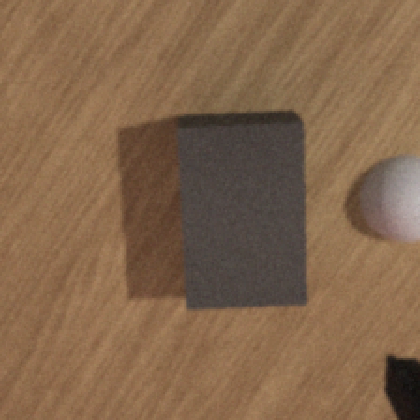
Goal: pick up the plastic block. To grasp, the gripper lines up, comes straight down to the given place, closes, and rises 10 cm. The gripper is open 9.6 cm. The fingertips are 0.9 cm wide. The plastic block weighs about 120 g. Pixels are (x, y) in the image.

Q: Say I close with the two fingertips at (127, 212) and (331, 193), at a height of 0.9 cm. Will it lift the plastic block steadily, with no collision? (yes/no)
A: yes
